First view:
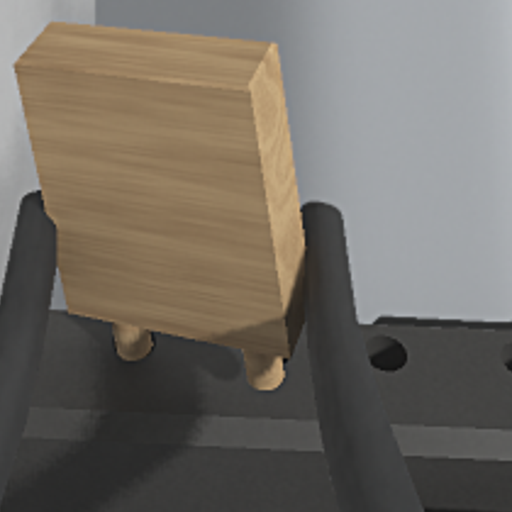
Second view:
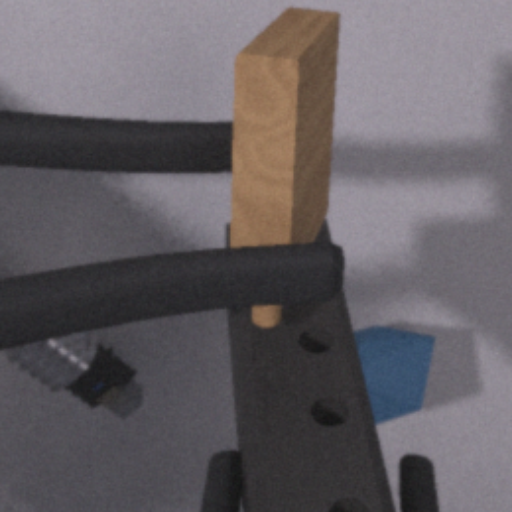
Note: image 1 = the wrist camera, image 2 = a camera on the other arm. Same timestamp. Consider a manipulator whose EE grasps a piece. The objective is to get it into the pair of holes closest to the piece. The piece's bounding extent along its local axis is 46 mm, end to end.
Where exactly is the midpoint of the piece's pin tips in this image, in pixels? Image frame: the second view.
(280, 293)
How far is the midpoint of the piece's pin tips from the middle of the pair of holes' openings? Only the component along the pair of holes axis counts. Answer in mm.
2 mm
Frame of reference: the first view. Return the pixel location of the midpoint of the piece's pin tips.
(199, 364)
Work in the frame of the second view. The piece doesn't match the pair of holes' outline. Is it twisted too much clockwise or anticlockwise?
clockwise
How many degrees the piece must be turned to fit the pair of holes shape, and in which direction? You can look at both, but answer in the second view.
21° counterclockwise
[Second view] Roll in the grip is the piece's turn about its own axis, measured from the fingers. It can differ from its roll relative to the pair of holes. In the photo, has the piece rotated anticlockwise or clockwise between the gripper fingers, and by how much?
It has rotated 21° clockwise between the fingers.
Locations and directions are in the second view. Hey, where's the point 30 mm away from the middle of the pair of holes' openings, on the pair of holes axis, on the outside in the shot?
(315, 154)
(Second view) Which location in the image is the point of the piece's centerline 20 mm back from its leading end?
(285, 185)
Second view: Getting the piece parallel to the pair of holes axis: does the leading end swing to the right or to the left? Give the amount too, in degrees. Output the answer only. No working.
1 degree right
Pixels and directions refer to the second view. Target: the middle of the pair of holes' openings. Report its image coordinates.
(309, 303)
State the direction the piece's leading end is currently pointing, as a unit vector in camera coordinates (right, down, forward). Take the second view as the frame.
[-0.06, 0.94, 0.33]
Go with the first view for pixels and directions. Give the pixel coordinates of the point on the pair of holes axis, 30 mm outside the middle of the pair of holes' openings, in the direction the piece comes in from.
(211, 157)
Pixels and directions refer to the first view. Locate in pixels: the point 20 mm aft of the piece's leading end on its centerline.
(175, 235)
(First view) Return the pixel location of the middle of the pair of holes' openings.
(202, 344)
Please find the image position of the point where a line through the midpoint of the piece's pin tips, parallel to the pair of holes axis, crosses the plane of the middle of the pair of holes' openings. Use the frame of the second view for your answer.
(280, 303)
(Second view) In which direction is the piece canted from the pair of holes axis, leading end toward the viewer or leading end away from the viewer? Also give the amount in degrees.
10 degrees toward
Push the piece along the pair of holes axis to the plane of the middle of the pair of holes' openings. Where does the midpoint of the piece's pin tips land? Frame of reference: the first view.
(198, 376)
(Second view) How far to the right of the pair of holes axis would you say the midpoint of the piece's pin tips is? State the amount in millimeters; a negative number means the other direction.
-5
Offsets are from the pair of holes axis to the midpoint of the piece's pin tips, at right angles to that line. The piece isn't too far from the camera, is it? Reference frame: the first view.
No, it isn't.
